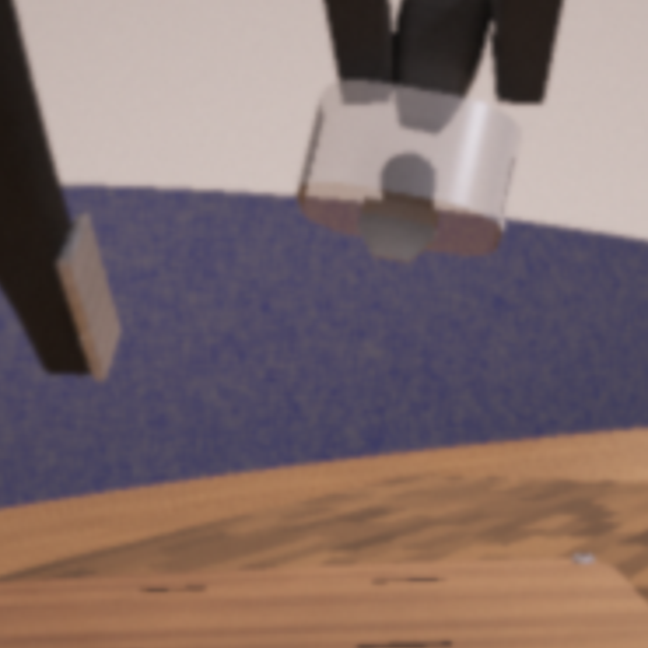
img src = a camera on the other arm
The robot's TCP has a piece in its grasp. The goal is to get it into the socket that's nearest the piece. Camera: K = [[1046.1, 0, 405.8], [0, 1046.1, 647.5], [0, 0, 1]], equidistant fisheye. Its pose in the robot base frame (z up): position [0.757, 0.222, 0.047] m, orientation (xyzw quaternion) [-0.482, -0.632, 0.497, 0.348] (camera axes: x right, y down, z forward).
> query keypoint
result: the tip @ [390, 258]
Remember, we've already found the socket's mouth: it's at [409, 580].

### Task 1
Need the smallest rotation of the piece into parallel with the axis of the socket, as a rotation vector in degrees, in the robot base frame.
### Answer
[11, 12, 0]

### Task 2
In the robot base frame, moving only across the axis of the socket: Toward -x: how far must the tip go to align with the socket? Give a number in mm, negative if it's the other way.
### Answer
10

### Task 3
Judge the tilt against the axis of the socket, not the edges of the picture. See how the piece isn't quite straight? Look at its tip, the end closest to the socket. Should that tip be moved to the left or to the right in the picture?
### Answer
Right

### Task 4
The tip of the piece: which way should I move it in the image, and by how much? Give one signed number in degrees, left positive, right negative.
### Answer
-14°

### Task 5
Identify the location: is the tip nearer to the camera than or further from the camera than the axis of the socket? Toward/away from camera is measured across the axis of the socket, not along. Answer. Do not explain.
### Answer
Nearer

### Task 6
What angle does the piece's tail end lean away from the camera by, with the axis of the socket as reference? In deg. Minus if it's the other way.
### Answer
9

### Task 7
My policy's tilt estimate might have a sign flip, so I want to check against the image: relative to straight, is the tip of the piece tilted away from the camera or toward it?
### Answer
The tip is tilted toward the camera.

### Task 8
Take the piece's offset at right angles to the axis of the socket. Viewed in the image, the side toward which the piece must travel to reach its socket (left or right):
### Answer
Right

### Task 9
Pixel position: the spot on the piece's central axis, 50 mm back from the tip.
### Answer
[445, 14]

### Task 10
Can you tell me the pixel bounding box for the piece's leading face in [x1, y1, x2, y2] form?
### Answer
[372, 254, 408, 262]

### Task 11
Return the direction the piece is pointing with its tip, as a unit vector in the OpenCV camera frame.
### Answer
[-0.20, 0.97, 0.11]

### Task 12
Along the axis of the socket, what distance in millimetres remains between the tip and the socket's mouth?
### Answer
60 mm

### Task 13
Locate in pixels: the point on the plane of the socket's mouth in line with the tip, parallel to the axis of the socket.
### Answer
[404, 591]

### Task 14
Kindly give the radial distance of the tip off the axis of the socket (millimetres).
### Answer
10 mm
